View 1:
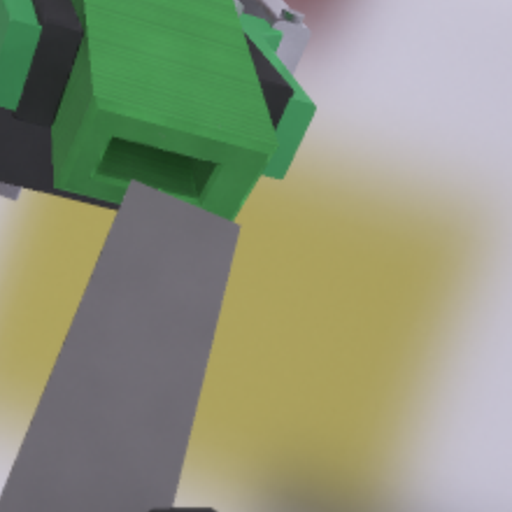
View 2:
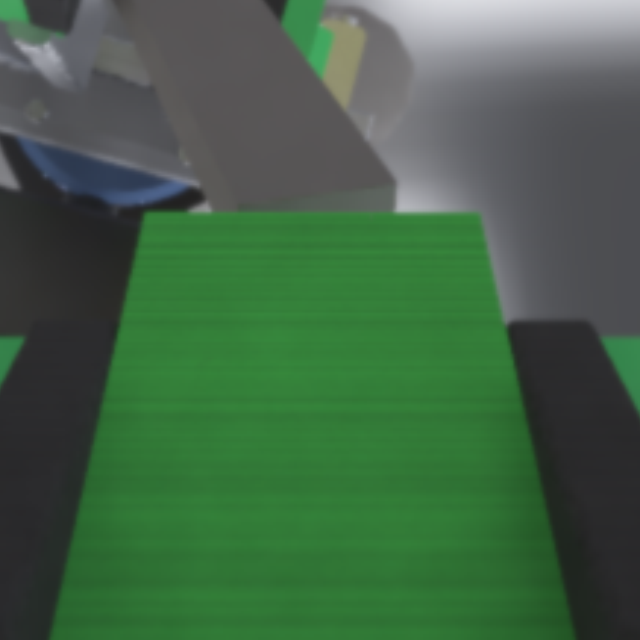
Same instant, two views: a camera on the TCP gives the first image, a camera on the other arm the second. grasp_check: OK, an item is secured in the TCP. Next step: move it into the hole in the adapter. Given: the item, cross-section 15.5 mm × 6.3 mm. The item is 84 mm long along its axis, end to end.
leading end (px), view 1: (177, 219)
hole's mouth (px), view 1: (156, 171)
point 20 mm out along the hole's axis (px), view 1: (172, 268)
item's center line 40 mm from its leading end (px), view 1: (108, 431)
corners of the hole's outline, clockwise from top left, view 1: (112, 139), (218, 166), (198, 202), (95, 176)
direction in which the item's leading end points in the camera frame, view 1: [0.29, -0.60, 0.74]
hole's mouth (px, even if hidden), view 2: (298, 284)
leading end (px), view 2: (318, 223)
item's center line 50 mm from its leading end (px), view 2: (193, 15)
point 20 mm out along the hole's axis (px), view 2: (300, 166)
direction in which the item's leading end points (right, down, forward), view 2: [0.31, 0.39, -0.87]
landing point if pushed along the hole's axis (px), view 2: (318, 288)
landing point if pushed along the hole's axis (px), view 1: (169, 172)
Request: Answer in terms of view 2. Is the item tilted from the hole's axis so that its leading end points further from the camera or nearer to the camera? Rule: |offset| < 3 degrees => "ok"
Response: ok
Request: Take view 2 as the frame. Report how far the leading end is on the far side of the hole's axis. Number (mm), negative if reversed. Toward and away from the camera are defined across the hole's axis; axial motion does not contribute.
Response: 0.4
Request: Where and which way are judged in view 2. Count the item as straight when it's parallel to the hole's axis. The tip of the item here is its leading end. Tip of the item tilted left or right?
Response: Right
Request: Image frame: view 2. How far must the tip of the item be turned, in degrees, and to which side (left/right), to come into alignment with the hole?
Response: 18.1 degrees, left
